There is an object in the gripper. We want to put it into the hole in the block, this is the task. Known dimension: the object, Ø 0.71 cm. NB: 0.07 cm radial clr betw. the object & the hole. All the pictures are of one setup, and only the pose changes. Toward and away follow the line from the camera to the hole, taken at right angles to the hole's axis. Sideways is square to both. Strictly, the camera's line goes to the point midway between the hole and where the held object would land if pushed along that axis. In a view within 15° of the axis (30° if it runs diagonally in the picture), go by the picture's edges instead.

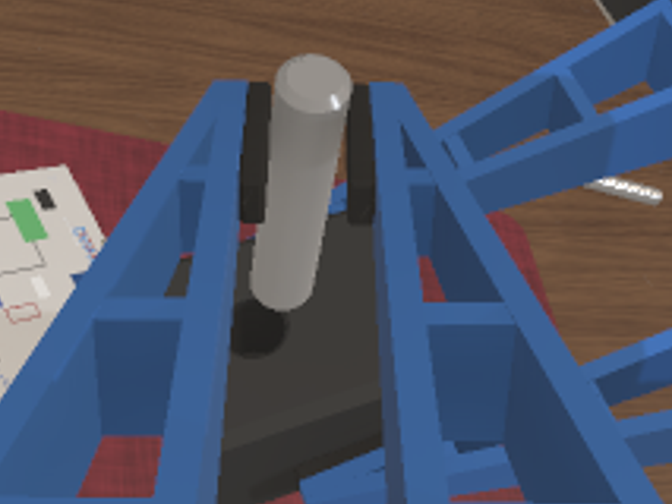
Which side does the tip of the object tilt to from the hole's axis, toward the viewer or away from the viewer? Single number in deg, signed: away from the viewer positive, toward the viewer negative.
1

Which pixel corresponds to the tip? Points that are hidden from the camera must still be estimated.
[280, 286]

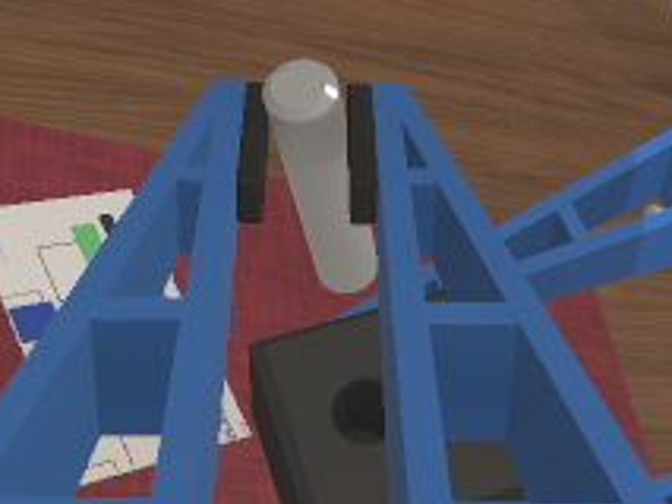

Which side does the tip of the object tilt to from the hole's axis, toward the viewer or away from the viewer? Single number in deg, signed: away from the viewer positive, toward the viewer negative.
6

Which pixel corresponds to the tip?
[348, 269]

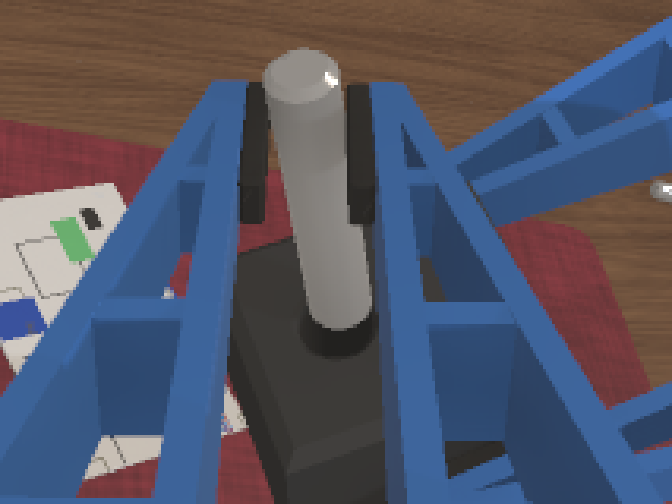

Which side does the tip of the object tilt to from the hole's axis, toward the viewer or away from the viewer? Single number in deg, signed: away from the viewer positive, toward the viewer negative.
-4

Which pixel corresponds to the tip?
[341, 307]

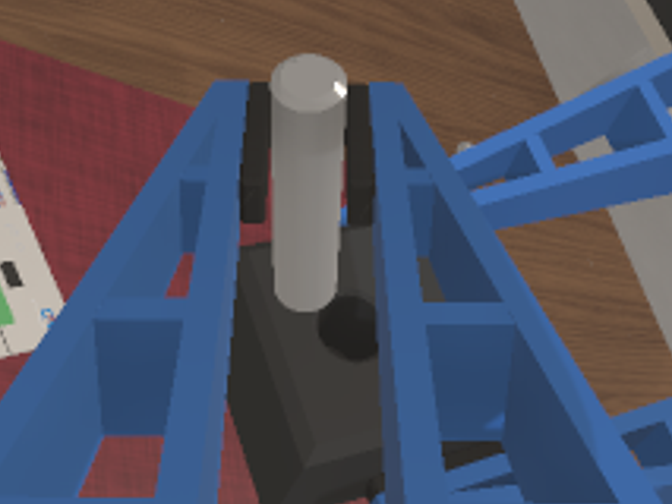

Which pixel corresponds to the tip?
[305, 288]

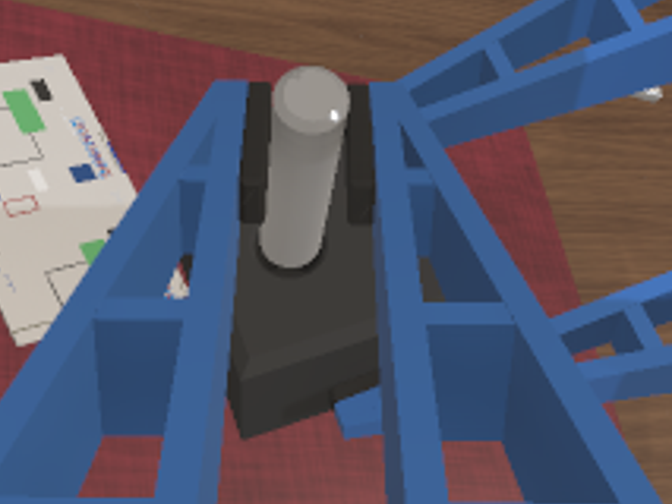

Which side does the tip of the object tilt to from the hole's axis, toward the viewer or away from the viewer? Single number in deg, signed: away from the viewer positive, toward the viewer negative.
7

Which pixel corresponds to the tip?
[290, 241]
